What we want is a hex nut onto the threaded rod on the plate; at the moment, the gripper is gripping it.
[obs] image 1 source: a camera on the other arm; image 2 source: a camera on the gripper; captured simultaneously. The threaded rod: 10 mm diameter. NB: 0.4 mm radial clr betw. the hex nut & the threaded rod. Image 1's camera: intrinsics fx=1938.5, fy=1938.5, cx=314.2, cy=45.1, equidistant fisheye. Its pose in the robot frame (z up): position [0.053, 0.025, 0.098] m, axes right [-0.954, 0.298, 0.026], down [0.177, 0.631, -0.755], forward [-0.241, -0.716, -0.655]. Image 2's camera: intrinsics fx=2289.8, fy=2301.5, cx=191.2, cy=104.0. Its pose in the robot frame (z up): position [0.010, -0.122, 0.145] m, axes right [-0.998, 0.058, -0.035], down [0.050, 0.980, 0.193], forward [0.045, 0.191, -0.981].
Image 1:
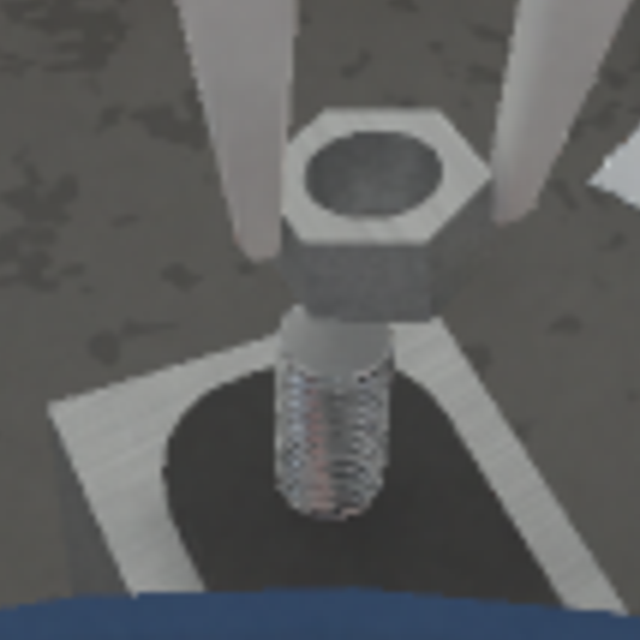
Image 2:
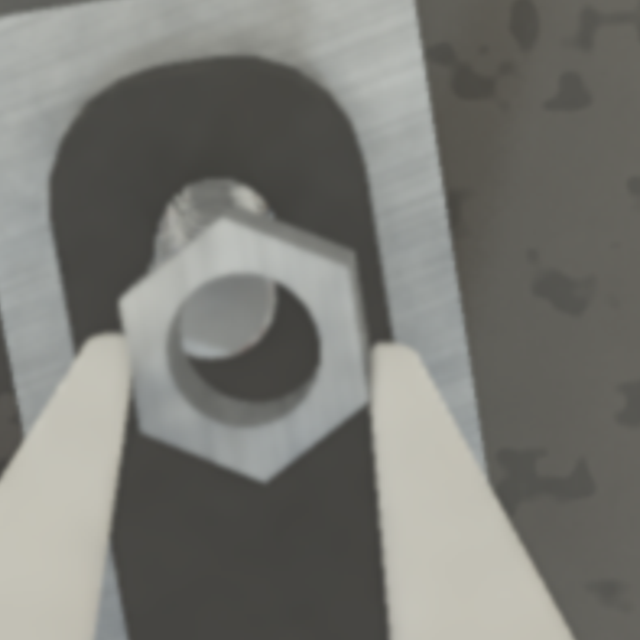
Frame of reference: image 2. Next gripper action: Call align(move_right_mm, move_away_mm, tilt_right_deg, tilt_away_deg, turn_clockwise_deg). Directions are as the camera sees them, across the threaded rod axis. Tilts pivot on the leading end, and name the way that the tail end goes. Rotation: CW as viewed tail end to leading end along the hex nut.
align(-3.4, 0.4, 5, 7, 0)
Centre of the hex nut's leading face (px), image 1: [380, 255]
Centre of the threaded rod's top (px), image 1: [336, 334]
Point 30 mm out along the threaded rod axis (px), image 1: [350, 62]
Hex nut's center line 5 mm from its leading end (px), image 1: [376, 208]
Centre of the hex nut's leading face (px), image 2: [254, 329]
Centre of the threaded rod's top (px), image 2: [211, 299]
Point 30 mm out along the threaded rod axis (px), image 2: [199, 429]
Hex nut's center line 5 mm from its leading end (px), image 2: [248, 341]
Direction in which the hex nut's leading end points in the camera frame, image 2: [0.12, -0.07, 0.99]
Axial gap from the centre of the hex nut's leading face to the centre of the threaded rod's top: 8.6 mm
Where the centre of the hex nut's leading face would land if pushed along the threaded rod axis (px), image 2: [255, 296]
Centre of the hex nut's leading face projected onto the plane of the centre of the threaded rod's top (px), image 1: [374, 325]

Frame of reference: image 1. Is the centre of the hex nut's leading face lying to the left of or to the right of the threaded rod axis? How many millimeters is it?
Right, 3.1 mm
